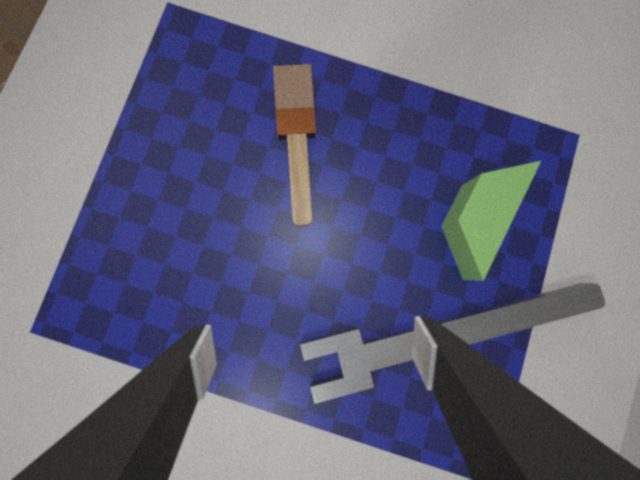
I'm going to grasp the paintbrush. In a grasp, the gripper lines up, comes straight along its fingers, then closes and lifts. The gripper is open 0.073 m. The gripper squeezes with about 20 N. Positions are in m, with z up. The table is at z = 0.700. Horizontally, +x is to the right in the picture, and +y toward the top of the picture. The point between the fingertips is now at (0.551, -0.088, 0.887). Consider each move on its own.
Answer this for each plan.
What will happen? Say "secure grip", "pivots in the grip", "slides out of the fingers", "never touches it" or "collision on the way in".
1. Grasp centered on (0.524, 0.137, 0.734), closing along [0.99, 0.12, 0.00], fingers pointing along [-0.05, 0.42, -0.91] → never touches it
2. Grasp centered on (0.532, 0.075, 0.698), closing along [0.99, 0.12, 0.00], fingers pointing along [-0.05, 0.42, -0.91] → collision on the way in
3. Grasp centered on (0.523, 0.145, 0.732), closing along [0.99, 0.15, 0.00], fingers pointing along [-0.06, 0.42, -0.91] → never touches it
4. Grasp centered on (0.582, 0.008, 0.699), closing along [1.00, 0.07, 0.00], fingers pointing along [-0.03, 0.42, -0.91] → collision on the way in
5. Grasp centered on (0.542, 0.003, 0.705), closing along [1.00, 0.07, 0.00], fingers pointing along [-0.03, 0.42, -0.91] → secure grip
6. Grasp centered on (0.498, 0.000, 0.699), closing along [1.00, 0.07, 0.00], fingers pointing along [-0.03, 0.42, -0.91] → collision on the way in
